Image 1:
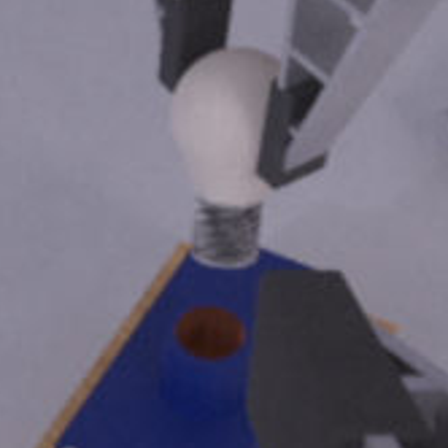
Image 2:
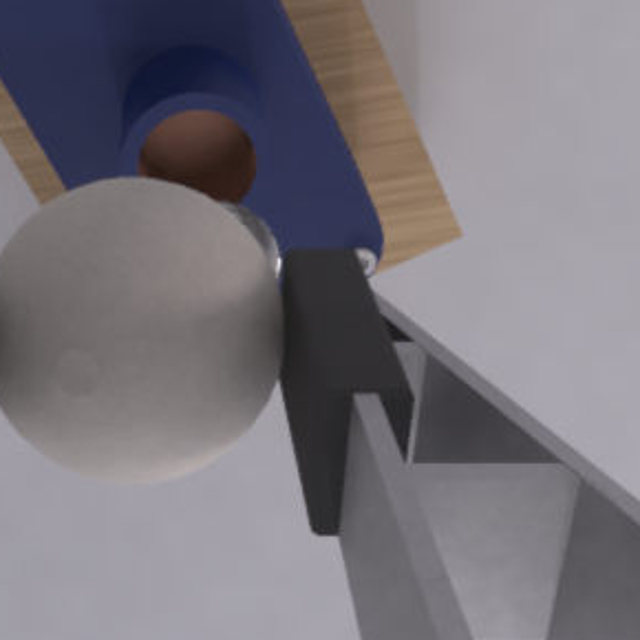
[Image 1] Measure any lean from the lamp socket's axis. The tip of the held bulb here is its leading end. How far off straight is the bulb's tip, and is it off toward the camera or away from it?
24°, toward the camera
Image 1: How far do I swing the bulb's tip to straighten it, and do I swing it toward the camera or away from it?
24°, away from the camera
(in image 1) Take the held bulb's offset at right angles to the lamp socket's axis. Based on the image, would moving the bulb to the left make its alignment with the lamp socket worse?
No
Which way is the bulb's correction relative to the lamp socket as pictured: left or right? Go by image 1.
Left
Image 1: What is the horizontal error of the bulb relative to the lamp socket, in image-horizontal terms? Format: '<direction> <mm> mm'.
right 0.9 mm
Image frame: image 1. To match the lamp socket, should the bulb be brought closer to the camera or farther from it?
Farther
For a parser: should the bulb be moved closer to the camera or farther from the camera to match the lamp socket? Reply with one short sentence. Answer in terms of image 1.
It should be moved farther from the camera.
